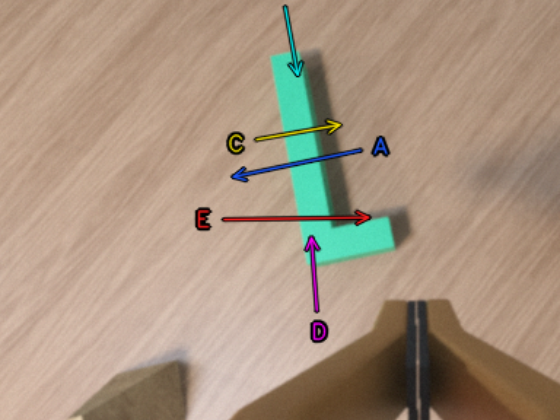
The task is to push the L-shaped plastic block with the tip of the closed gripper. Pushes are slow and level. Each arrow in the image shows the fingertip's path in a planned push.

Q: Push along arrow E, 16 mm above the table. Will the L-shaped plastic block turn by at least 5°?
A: Yes
